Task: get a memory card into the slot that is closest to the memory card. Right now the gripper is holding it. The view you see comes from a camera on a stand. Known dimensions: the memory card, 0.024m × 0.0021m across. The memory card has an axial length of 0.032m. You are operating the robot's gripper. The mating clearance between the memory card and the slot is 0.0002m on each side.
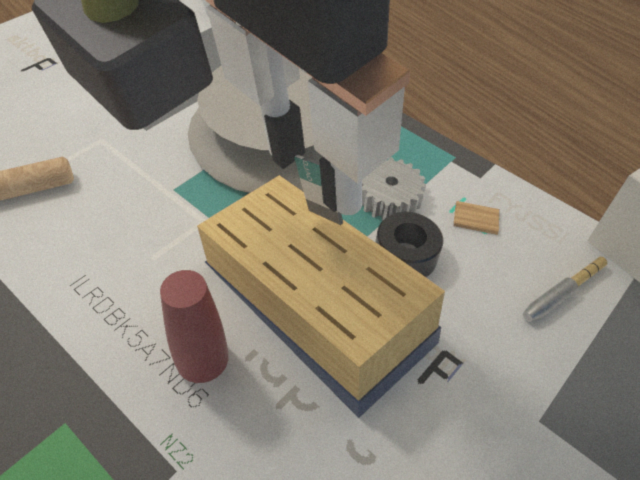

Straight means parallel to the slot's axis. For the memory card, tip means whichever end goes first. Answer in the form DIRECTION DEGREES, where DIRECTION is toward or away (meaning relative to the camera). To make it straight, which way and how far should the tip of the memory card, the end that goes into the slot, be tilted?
away 10

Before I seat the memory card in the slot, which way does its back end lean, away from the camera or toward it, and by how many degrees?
Away from the camera, by 10 degrees.

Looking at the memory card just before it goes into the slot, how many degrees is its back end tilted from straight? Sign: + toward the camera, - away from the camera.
-10°

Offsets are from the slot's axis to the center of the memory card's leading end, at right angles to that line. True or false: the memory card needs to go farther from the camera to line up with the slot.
False

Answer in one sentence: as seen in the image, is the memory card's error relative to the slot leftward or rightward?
Its error is leftward.

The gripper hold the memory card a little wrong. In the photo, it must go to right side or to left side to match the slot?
Right side

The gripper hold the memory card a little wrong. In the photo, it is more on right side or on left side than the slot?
Left side

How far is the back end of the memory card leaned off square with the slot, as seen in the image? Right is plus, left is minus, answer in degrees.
-10°

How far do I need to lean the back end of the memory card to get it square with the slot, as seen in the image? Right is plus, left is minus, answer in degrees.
10°
